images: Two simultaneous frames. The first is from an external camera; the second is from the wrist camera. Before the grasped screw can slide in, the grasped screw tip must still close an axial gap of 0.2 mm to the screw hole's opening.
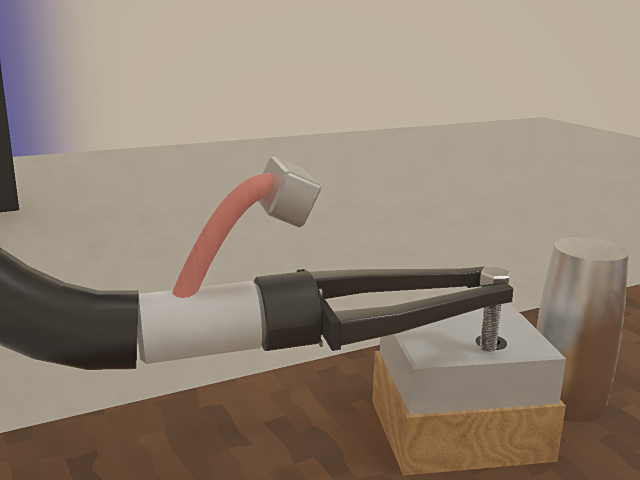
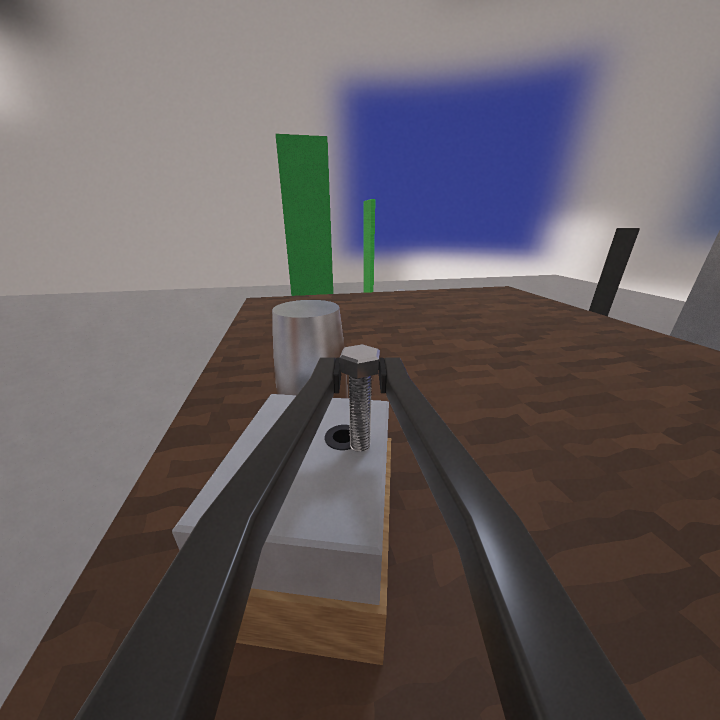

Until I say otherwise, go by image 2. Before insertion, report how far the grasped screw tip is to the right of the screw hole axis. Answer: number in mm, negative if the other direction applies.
9.9

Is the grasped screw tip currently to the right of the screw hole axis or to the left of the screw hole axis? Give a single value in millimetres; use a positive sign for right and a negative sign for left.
9.9
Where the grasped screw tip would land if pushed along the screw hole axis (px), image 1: (487, 349)
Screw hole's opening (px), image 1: (491, 341)
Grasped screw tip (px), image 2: (360, 445)
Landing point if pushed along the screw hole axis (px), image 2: (360, 445)
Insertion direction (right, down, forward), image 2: [0.00, 0.90, 0.43]
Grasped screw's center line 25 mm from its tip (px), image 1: (491, 316)

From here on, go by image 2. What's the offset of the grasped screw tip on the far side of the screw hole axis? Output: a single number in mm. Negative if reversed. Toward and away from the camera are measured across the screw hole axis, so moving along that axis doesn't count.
-8.7

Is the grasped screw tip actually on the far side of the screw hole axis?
No
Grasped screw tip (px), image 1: (487, 349)
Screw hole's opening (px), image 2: (343, 436)
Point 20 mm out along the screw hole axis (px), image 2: (342, 408)
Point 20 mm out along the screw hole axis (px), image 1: (494, 316)
